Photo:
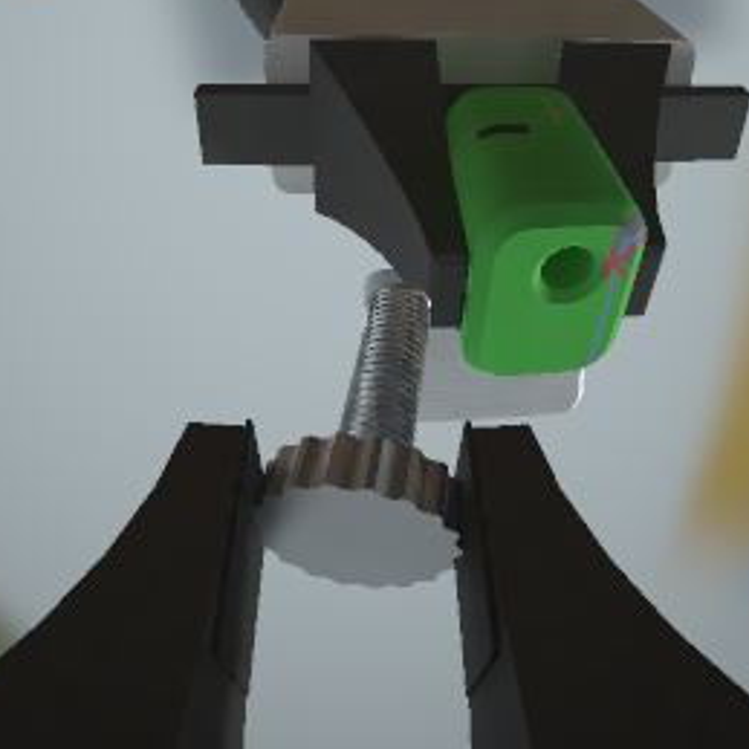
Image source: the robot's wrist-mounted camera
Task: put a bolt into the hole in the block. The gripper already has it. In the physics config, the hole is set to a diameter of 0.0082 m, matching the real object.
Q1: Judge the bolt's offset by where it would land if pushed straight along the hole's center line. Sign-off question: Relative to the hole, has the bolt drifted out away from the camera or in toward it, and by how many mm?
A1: In toward the camera, 8.2 mm
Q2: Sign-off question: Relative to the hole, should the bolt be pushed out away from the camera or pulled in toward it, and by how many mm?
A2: Out away from the camera, 8.2 mm
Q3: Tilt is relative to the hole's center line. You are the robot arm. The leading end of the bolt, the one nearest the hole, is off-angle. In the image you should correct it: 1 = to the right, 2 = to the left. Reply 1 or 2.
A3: 2
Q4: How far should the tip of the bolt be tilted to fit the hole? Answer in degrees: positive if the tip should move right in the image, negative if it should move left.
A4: -8°
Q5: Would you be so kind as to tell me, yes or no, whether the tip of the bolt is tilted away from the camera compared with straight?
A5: Yes
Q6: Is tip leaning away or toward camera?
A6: away
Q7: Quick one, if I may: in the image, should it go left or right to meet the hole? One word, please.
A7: right
